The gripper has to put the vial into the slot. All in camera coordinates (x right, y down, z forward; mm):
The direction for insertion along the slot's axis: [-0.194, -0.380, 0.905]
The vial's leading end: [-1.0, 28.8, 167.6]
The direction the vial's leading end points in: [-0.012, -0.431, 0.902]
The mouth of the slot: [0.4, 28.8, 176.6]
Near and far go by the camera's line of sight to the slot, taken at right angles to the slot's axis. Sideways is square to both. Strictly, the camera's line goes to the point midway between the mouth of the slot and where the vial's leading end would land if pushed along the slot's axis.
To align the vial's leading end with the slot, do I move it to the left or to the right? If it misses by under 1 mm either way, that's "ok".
right

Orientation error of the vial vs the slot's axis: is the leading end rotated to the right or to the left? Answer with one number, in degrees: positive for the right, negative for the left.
+11

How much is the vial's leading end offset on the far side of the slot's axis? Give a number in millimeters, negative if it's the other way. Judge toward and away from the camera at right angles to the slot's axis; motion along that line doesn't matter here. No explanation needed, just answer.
-4.2
